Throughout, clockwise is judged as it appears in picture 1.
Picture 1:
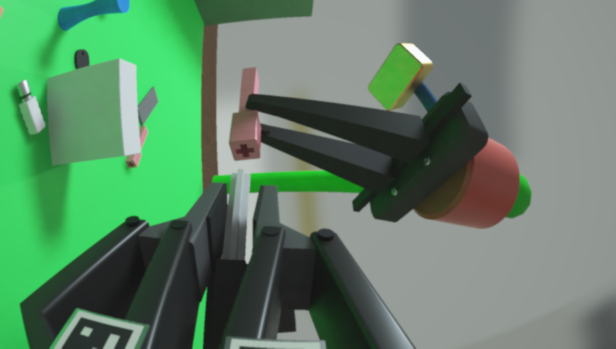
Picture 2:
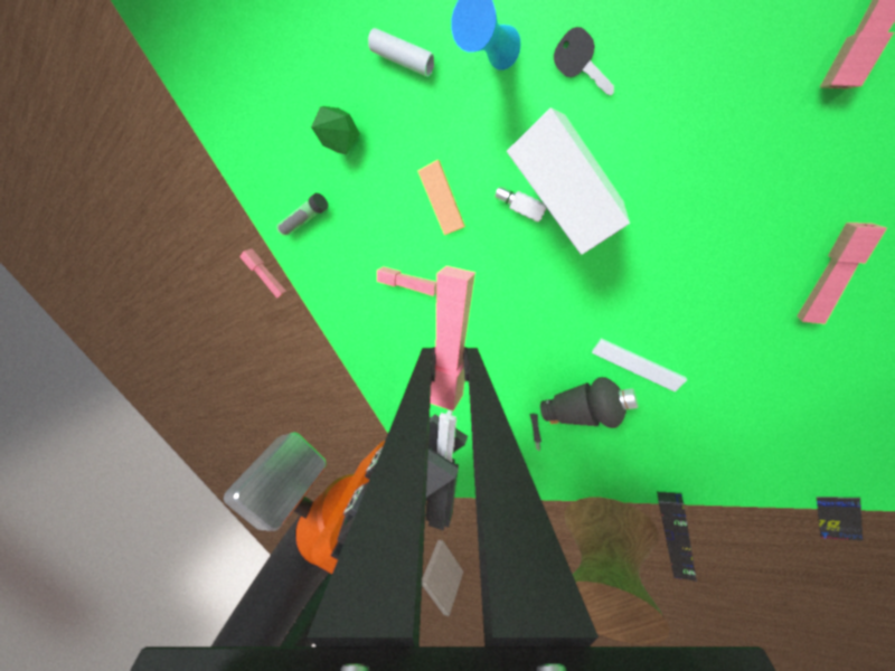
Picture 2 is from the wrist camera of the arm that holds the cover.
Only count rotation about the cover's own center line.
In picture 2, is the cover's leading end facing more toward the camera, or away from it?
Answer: away
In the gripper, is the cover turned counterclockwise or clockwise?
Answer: counterclockwise
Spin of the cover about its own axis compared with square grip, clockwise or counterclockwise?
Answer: counterclockwise
